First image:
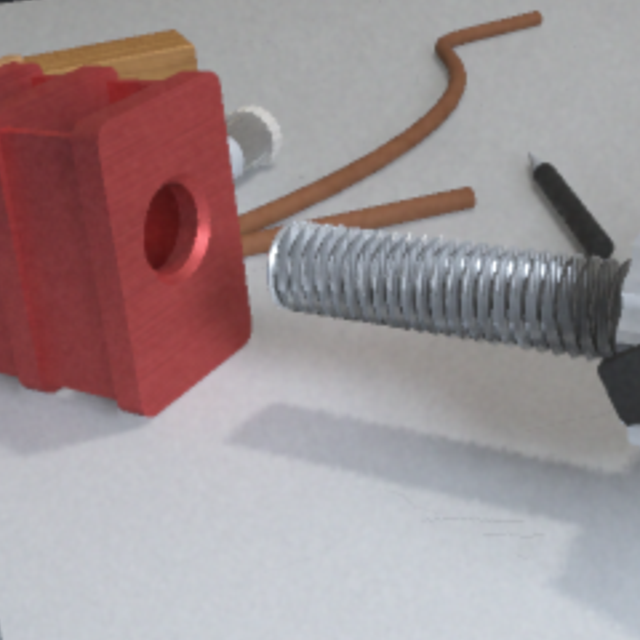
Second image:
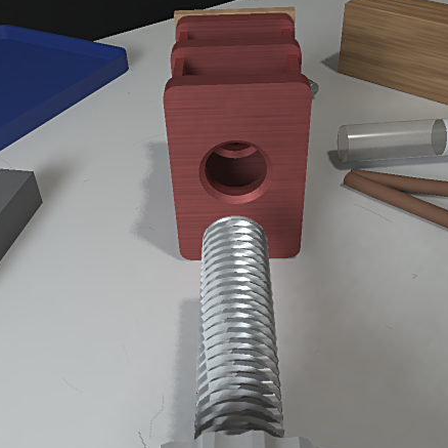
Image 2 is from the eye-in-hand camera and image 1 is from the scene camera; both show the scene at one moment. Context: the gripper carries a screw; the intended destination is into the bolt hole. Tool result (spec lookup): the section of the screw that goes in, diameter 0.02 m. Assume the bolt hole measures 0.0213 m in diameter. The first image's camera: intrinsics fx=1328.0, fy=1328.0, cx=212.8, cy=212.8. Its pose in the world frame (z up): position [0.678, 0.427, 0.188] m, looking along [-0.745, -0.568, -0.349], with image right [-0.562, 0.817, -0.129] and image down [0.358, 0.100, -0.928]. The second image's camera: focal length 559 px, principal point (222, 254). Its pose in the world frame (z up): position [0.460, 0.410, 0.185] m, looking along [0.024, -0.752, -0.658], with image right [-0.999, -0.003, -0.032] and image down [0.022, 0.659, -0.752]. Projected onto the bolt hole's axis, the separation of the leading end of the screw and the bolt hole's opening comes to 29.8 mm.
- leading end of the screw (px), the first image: (289, 264)
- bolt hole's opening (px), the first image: (177, 229)
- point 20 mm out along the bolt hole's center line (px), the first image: (251, 239)
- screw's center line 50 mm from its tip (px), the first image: (508, 296)
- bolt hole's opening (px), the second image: (236, 173)
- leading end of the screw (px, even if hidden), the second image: (234, 239)
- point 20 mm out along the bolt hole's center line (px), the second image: (236, 208)
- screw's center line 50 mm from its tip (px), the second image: (237, 375)
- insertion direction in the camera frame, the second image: [0.00, -0.66, 0.75]
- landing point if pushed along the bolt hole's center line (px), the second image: (233, 184)
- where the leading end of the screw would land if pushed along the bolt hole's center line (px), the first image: (178, 249)
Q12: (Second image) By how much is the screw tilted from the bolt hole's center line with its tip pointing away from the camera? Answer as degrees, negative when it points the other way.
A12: 0
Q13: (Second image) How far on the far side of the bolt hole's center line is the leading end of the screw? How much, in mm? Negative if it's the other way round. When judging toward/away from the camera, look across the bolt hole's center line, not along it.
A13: +4
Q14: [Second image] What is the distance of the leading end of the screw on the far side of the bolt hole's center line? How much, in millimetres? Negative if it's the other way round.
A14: +4
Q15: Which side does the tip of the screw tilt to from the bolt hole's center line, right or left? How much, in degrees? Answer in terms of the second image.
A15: 0 degrees
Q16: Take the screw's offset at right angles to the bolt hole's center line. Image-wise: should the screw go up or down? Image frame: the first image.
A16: Up
